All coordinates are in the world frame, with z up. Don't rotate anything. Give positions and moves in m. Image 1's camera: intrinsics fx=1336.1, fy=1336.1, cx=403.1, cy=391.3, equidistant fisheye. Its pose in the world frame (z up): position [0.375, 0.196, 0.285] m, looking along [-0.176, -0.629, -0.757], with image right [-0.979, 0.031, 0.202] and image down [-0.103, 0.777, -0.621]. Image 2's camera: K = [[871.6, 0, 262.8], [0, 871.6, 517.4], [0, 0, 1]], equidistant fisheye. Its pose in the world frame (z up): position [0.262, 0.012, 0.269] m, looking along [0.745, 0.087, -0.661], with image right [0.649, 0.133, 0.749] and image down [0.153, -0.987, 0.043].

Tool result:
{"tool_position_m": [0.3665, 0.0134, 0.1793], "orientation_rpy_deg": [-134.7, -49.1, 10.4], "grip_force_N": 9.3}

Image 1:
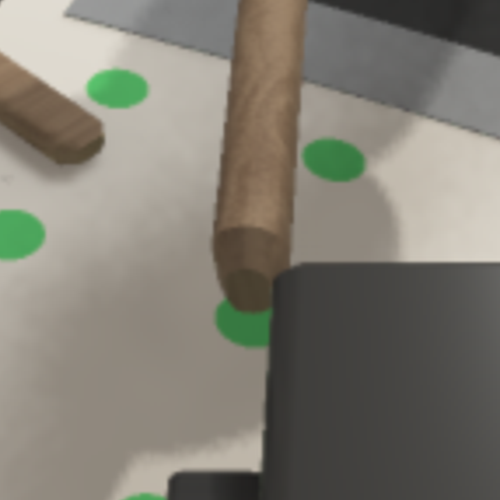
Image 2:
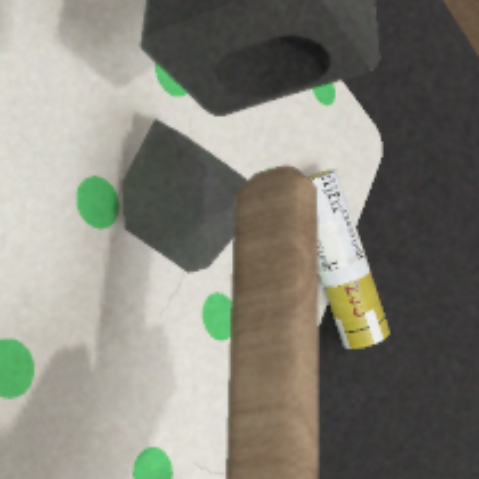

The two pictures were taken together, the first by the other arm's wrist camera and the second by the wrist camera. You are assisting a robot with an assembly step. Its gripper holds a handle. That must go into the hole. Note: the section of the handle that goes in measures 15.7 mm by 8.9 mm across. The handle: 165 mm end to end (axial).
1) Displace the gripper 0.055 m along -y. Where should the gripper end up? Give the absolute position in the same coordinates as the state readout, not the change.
[0.3665, -0.0416, 0.1793]

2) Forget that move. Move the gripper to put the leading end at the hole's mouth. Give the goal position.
[0.3527, 0.0268, 0.1879]
